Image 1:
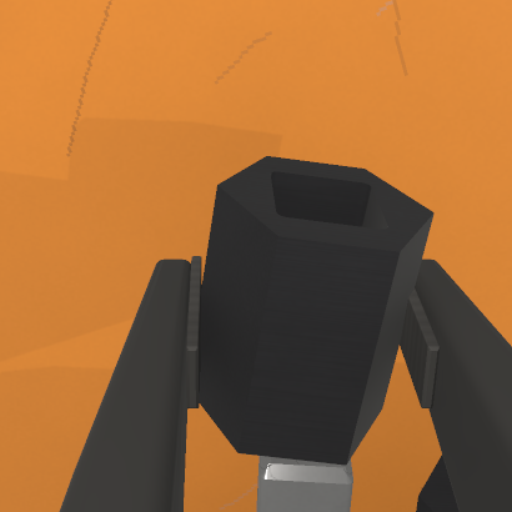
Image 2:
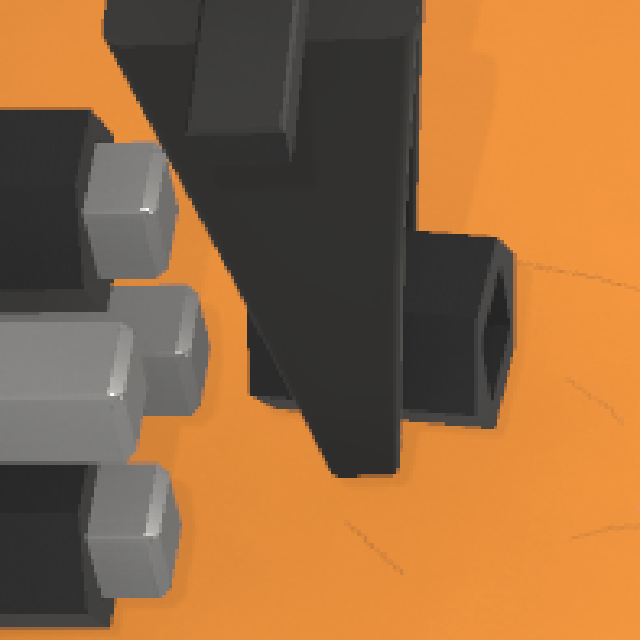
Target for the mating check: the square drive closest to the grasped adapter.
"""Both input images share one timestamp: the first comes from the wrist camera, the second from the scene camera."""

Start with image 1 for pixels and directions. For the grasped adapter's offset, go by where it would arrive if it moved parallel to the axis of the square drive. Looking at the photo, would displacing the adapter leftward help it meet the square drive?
No
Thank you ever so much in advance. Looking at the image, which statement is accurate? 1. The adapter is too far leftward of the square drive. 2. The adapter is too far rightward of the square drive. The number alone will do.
1
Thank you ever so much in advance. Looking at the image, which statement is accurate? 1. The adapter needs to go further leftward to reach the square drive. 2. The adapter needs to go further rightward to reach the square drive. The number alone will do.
2
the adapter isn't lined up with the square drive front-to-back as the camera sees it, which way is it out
forward, toward the camera
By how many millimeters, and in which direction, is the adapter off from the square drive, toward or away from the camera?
3.3 mm toward the camera
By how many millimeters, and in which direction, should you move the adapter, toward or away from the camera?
3.3 mm away from the camera
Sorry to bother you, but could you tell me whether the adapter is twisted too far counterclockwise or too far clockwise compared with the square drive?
Counterclockwise
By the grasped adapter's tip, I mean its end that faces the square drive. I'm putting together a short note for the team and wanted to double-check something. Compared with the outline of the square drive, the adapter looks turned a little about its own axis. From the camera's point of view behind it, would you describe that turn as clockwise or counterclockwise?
Counterclockwise
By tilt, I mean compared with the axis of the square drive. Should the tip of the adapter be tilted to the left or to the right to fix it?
The tip should be tilted to the right.
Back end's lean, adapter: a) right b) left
a
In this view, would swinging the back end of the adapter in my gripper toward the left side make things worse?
No
